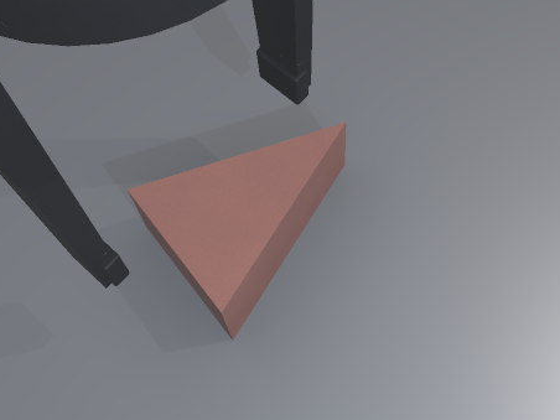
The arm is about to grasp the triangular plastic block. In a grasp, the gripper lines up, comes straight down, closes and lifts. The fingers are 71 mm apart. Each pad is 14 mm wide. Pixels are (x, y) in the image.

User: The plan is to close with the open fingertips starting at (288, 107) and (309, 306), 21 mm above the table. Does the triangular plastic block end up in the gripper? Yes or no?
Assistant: Yes
